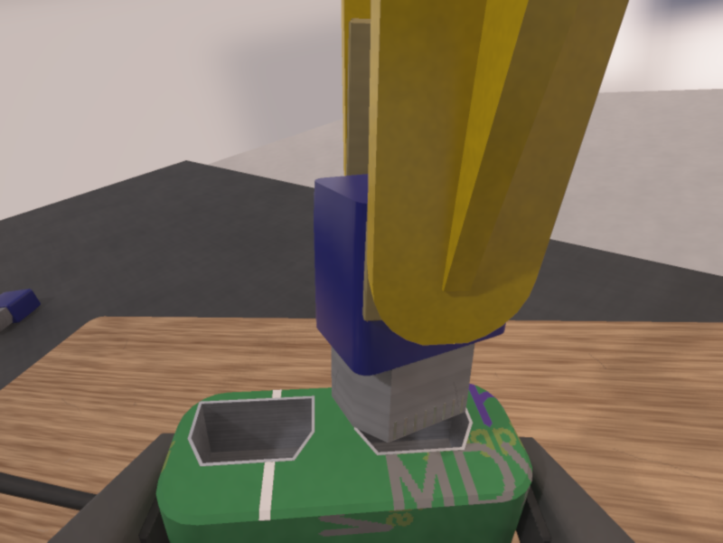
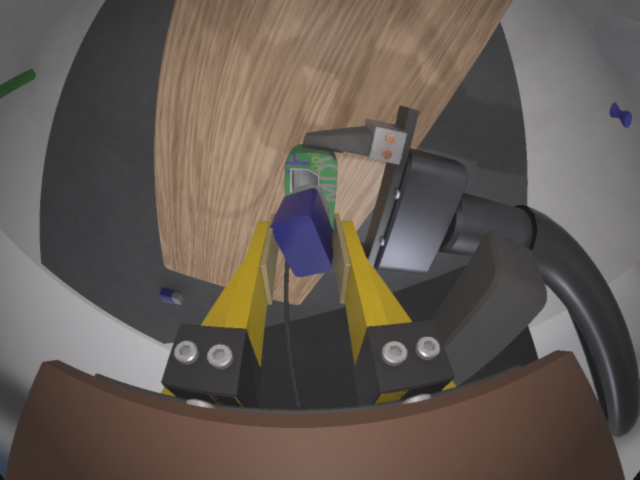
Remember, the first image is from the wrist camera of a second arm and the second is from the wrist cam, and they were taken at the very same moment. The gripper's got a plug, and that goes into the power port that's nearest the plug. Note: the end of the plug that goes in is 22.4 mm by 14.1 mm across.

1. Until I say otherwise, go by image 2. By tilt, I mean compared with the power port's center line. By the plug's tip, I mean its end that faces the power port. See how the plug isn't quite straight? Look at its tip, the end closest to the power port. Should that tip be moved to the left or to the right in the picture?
Left
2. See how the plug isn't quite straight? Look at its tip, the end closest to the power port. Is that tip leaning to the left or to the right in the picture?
Right
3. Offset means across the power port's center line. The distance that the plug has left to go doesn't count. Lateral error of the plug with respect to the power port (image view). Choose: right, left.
Right
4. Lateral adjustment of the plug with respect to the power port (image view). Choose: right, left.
Left
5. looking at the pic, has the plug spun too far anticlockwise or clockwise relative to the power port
anticlockwise
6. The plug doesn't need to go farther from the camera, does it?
No, it doesn't.
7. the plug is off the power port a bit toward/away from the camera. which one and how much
away, 3.1 mm
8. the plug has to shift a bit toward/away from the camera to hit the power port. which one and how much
toward, 3.1 mm
